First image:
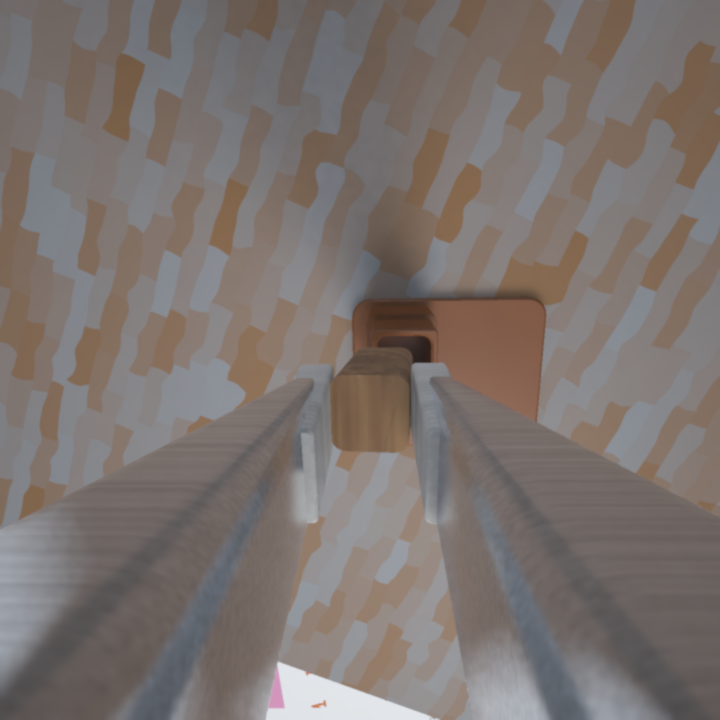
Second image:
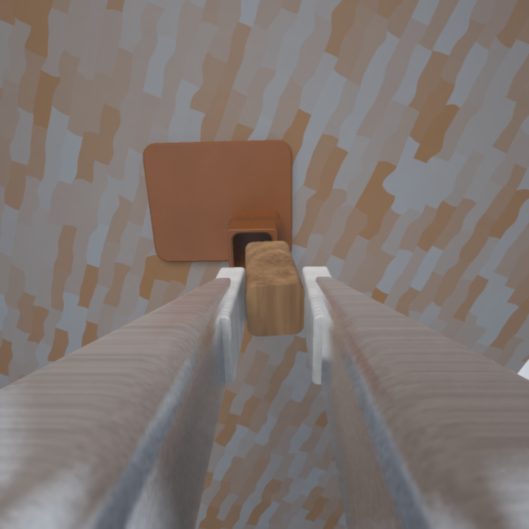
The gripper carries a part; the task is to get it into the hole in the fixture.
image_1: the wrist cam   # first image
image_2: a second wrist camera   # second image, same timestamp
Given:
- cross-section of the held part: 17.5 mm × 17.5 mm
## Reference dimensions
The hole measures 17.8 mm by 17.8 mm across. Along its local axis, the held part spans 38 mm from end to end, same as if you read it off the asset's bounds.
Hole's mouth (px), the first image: (404,362)
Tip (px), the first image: (383,376)
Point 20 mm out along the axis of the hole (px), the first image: (407,381)
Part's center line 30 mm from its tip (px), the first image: (373,403)
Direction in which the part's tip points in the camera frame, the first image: [0.13, -0.18, 0.97]
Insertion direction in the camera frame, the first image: [0.05, -0.26, 0.96]
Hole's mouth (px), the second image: (252,253)
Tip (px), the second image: (267,261)
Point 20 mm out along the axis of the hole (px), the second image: (249,268)
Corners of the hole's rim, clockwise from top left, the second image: (231,234), (272,233), (272,271), (233,272)
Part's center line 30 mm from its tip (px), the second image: (273,297)
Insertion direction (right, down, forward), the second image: [0.03, -0.32, 0.95]
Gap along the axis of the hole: 1.4 cm
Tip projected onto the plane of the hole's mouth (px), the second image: (268,252)
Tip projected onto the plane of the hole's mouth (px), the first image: (383,363)
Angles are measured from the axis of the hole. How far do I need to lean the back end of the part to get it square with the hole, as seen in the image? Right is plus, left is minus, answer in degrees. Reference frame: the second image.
-5°
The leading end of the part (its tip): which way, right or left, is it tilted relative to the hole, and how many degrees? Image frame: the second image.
Left, 5°
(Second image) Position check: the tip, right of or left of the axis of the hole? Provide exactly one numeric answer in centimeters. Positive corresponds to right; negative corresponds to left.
0.7
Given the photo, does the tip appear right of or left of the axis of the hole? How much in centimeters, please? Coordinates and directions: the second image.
Right, 0.7 cm
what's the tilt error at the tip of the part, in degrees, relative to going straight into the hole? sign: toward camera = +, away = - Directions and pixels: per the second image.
+4°
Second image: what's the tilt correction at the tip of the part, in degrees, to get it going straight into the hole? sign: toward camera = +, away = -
-4°
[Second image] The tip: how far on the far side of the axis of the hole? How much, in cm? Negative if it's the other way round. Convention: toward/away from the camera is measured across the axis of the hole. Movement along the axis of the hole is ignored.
-0.1
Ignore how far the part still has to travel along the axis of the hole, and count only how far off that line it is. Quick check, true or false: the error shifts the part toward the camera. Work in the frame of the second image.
True
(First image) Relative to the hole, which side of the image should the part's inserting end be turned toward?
Left
